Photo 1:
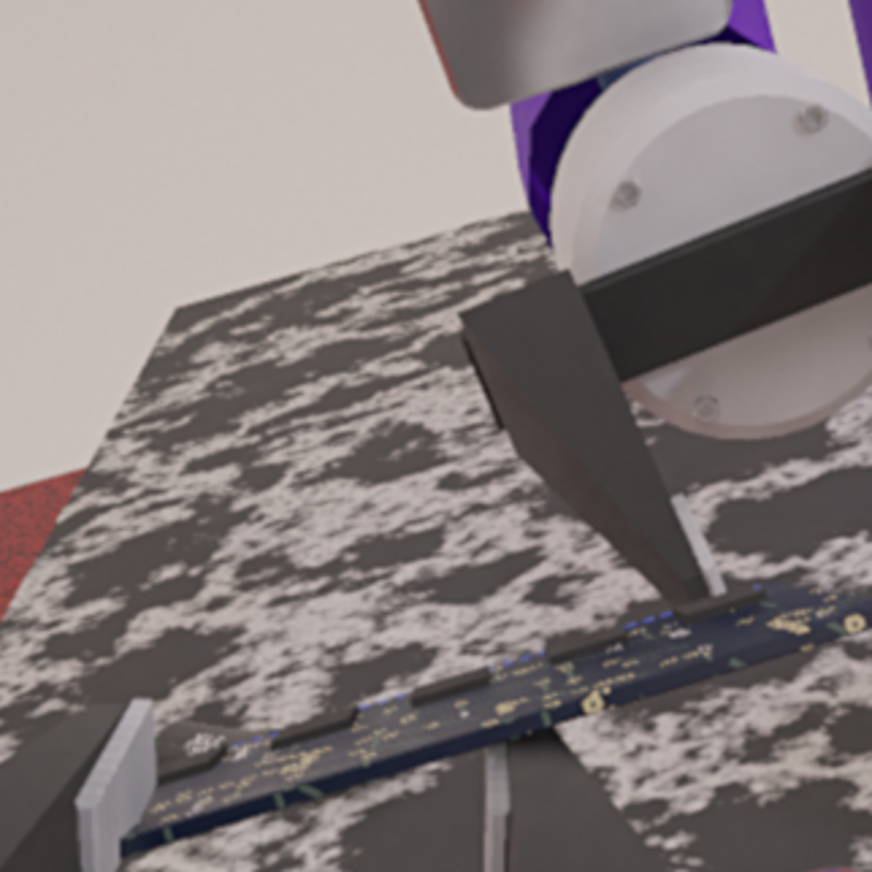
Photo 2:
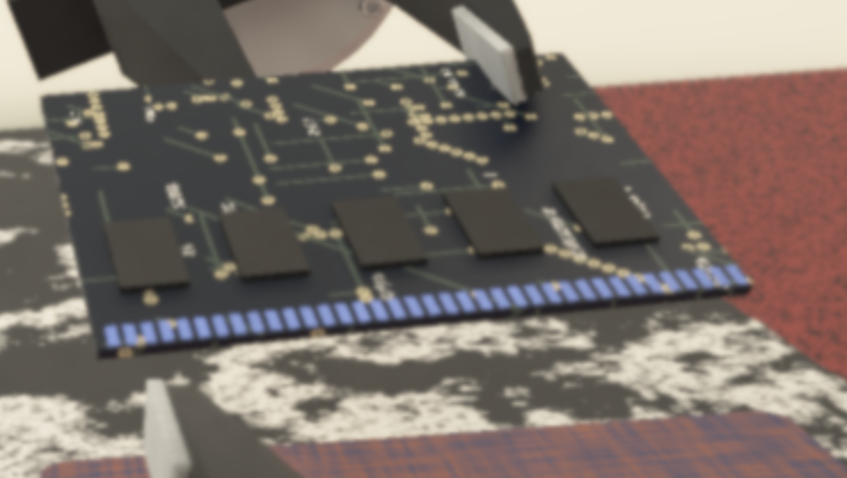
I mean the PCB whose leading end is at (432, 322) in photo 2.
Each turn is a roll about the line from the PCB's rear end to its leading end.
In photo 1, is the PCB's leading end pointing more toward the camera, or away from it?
away
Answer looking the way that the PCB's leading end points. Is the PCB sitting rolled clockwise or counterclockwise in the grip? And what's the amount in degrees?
counterclockwise, 18 degrees
